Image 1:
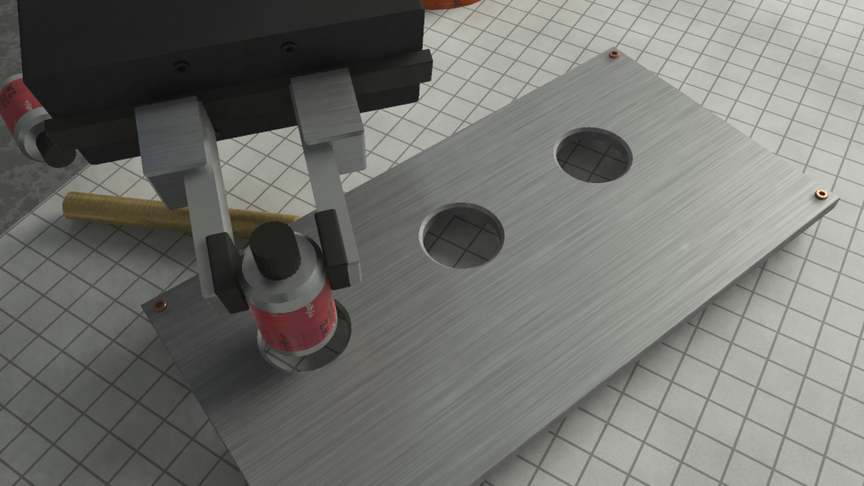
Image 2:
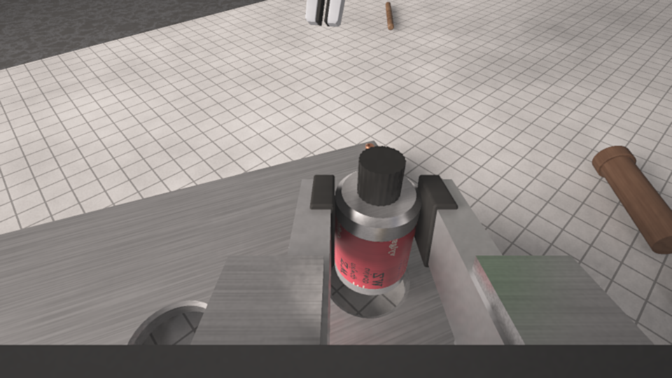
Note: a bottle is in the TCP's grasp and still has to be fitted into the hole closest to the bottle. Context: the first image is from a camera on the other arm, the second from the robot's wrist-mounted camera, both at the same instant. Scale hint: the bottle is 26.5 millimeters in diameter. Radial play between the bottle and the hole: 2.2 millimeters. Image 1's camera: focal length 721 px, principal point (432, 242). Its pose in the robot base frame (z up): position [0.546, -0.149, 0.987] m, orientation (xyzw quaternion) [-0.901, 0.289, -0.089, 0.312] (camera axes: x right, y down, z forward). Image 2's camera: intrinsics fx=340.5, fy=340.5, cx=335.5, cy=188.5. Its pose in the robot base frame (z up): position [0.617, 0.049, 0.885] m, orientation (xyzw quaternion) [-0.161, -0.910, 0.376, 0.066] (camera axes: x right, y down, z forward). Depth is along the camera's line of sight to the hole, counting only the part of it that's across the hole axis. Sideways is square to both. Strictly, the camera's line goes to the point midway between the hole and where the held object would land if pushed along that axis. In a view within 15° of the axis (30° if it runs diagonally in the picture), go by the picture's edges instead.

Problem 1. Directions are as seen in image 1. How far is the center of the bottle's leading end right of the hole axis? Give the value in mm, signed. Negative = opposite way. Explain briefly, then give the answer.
Leading end at (299, 324), hole at (304, 331)
Gap along the axis ≈ 6.1 mm
Pushed straight in, it lands at (302, 333)
Its miss has a component of 2.4 px left
Scale that way ≈ 2.88 px/mm
Offset = 2.4 / 2.88 = 0.8 mm
So: -0.8
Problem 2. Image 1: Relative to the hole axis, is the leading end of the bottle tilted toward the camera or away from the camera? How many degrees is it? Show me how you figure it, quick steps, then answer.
If it were straight, the bottle would be seen about 33° from end-on
It's seen about 31° from end-on
Its upper end leans 33 - 31 = 2° toward the camera, so its leading end points away from the camera
So: 2° away
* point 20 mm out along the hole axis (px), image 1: (294, 300)
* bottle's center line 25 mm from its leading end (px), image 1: (287, 286)
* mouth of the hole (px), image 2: (366, 276)
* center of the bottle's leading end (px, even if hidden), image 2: (369, 266)
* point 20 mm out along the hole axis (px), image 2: (370, 246)
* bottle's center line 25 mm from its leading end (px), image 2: (374, 222)
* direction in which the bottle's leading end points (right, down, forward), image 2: [0.00, 0.74, 0.67]
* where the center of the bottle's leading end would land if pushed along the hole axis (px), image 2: (368, 274)
